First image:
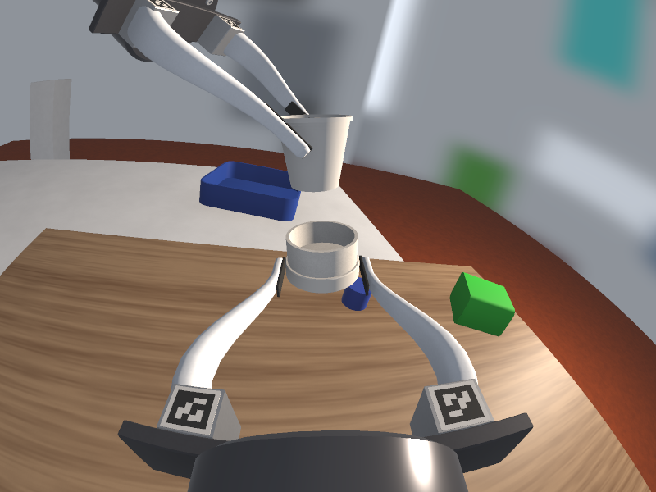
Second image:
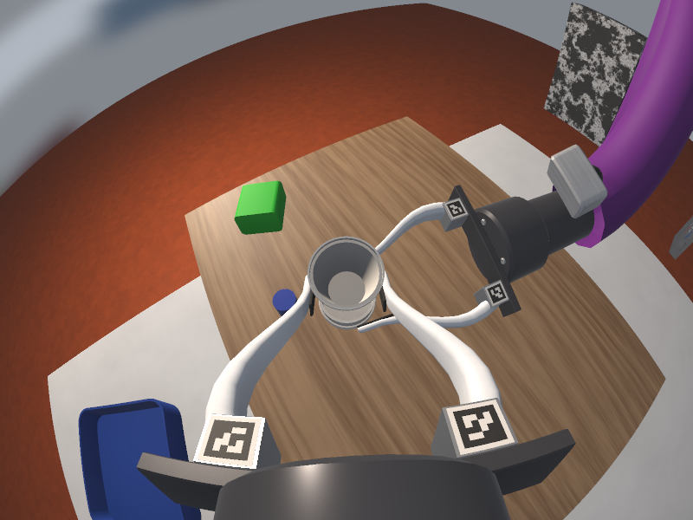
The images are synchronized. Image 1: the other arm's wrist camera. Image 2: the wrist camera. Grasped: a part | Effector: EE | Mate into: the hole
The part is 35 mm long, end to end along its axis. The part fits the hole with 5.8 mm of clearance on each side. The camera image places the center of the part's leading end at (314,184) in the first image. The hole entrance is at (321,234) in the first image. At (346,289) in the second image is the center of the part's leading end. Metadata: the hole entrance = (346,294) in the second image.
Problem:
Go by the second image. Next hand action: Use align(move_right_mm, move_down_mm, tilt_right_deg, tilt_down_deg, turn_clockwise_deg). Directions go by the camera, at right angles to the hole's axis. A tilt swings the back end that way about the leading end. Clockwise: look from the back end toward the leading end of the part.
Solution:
align(-0.2, -3.4, 0, 0, 0)
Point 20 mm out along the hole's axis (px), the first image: (321,199)
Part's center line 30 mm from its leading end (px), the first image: (313,126)
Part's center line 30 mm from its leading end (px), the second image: (346,274)
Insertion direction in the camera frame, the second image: [0.01, 0.34, 0.94]
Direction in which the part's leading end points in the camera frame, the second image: [0.01, 0.34, 0.94]
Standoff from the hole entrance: 28 mm
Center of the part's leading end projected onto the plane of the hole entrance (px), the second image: (347,299)
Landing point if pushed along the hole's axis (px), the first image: (315,234)
